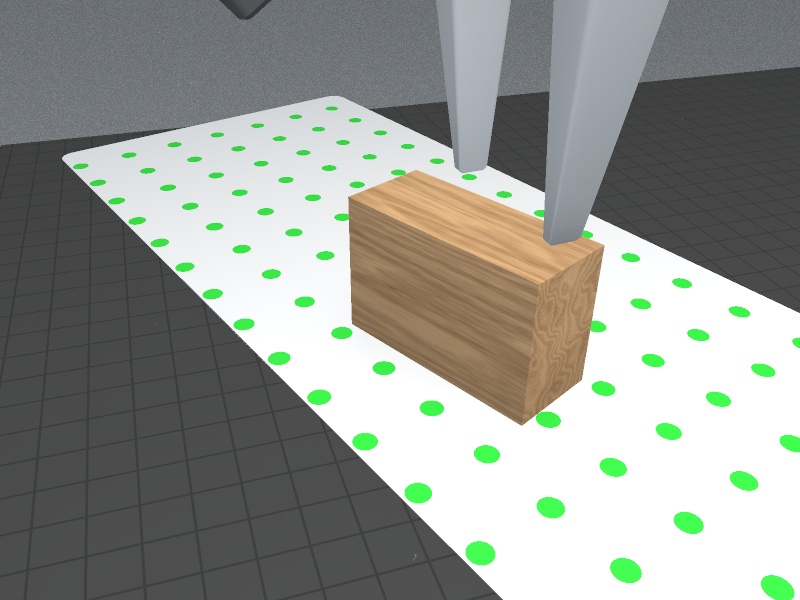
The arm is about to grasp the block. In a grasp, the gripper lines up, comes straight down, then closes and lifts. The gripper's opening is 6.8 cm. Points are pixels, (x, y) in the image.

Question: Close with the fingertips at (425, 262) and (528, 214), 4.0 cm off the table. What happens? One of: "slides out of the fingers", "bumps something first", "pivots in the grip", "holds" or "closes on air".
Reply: bumps something first
